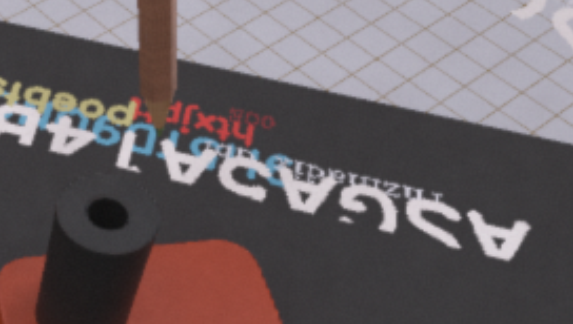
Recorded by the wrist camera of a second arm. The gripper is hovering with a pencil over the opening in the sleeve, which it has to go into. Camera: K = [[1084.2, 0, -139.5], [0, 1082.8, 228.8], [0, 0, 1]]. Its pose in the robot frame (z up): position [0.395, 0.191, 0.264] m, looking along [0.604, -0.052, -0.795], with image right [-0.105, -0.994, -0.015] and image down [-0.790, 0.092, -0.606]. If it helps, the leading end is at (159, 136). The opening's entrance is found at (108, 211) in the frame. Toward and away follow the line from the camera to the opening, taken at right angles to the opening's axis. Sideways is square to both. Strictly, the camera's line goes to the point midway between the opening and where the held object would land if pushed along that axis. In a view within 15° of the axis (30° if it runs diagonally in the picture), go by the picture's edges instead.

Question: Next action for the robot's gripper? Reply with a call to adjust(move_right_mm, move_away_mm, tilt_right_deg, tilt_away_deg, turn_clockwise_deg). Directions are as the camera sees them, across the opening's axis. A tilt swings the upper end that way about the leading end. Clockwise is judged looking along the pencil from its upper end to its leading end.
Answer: adjust(-6.5, -24.4, 12, 0, 0)
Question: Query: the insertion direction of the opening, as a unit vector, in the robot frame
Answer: [0.00, 0.00, -1.00]
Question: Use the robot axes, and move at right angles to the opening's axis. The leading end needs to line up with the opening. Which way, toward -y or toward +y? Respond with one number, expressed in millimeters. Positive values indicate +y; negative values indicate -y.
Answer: 16.7
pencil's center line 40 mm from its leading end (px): (157, 3)
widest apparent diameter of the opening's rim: 42 px
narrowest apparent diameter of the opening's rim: 31 px
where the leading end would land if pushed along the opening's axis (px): (156, 145)
